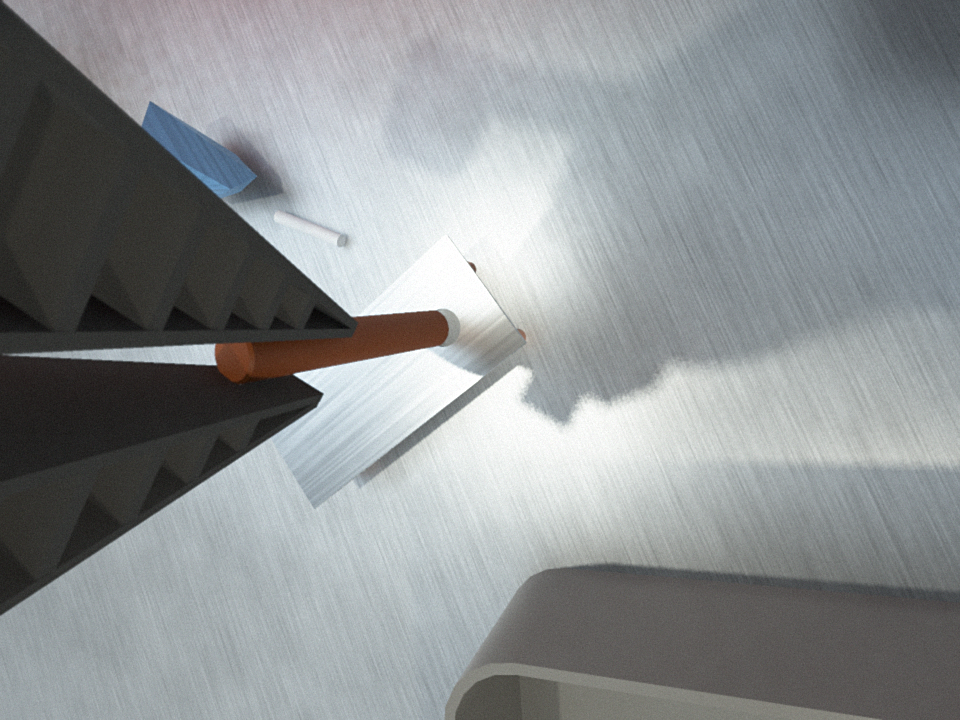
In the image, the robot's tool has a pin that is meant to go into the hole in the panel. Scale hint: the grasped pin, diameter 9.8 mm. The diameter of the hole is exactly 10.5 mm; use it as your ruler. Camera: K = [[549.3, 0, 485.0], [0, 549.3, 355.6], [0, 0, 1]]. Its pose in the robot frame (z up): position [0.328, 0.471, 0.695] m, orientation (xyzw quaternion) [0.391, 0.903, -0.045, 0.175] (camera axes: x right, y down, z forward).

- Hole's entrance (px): (442, 327)
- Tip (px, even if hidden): (434, 328)
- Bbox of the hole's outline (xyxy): [425, 308, 460, 346]
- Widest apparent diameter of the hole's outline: 39 px
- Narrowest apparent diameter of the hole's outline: 35 px
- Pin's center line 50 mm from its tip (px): (287, 348)
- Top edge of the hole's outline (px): (442, 308)
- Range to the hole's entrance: 15.0 cm
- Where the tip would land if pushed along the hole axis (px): (439, 328)
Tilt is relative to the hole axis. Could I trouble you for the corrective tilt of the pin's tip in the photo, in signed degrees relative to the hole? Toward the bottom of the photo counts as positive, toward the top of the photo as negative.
+4°
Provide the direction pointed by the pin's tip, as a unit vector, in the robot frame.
[-0.14, 0.05, -0.99]
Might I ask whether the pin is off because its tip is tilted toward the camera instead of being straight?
Yes
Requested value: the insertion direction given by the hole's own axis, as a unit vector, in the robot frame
[0.00, 0.00, -1.00]
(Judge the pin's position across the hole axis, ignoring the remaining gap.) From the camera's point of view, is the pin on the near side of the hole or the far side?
The far side.
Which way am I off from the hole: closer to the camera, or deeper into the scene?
Deeper into the scene.
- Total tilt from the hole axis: 8°
